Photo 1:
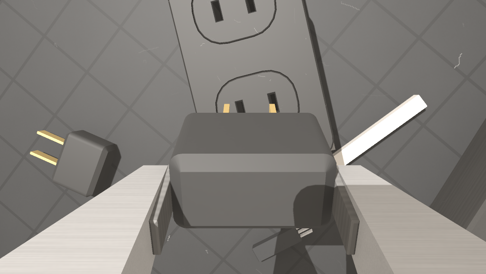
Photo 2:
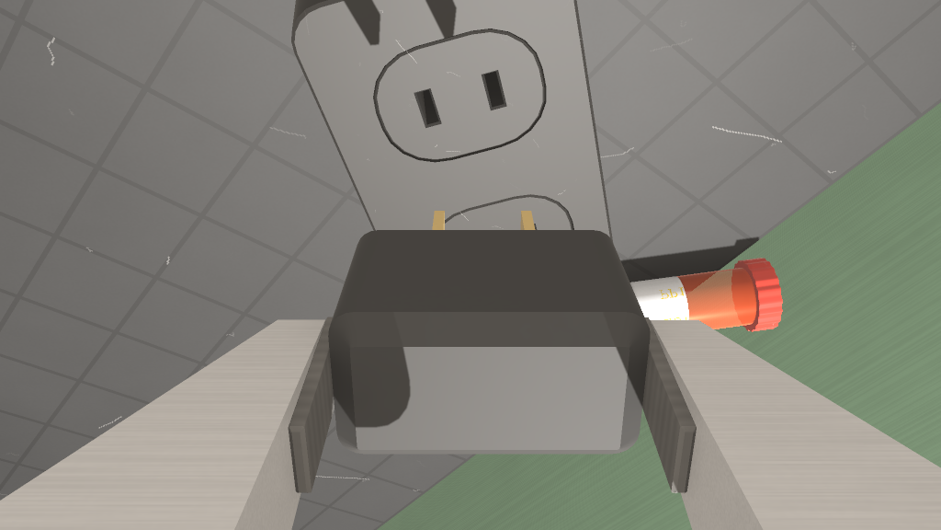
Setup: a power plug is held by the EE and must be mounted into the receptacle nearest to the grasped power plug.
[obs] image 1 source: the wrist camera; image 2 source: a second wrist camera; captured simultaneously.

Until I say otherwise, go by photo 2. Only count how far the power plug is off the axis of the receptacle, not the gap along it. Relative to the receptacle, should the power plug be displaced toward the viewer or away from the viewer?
Away from the viewer

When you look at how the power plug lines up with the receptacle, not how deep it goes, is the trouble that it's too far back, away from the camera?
No

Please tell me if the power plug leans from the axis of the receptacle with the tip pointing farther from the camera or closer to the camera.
Farther

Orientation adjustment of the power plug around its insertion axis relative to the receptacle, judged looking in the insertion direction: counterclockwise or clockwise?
counterclockwise

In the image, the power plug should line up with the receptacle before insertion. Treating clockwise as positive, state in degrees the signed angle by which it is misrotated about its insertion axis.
+15°
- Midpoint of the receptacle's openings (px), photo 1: (257, 106)
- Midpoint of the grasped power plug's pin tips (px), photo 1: (249, 113)
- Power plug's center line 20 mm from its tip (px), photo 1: (250, 144)
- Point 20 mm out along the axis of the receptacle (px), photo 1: (252, 108)
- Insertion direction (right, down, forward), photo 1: [0.11, -0.10, 0.99]
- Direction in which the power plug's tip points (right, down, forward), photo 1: [0.00, -0.42, 0.91]
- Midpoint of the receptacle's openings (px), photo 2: (461, 99)
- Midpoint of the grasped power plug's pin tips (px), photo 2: (482, 229)
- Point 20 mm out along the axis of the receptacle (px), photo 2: (472, 163)
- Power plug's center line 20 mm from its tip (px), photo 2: (485, 290)
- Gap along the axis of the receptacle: 37.9 mm
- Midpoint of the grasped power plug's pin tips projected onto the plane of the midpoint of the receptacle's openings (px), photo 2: (458, 94)
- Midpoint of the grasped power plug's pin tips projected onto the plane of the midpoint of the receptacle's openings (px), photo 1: (258, 109)

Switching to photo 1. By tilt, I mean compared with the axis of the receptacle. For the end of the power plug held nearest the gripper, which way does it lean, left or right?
right

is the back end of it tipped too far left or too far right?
right
